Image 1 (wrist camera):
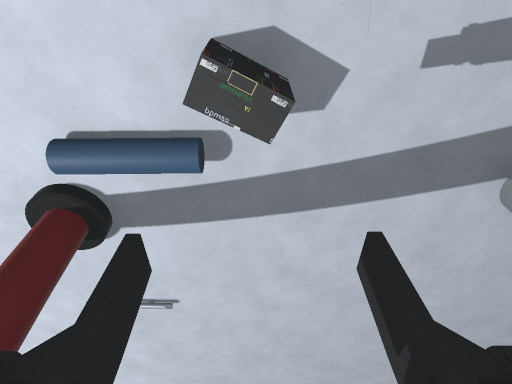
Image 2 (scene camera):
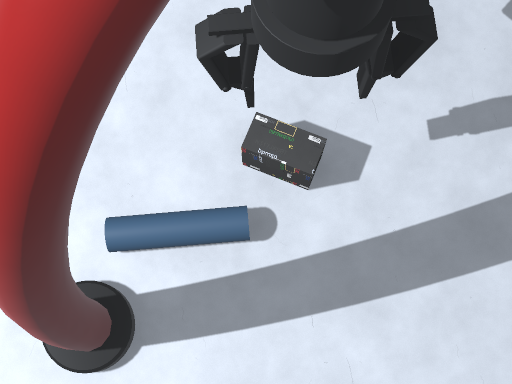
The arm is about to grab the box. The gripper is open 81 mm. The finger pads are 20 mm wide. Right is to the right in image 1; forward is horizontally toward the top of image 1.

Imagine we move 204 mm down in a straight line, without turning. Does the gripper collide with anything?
Yes.
